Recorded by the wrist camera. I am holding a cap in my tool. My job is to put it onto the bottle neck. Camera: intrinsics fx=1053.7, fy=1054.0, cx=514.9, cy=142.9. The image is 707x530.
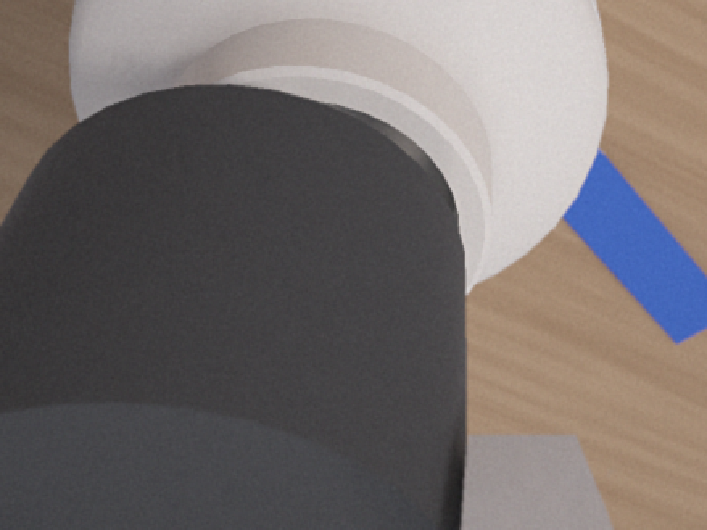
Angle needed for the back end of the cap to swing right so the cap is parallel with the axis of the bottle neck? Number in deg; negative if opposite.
-2
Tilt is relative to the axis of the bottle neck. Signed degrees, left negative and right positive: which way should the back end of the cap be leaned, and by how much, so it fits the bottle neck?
-2°
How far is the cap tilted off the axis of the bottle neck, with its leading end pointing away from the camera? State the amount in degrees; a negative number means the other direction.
-2
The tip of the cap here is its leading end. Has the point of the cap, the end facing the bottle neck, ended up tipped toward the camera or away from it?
Toward the camera
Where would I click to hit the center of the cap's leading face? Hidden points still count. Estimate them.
[246, 270]
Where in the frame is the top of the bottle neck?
[312, 228]
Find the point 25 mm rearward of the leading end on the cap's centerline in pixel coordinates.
[182, 521]
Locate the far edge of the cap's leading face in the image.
[209, 414]
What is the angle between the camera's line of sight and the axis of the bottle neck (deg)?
38 degrees
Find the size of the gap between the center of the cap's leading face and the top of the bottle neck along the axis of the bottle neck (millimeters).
7.3 mm
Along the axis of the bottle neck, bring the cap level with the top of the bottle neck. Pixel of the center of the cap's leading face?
[262, 219]
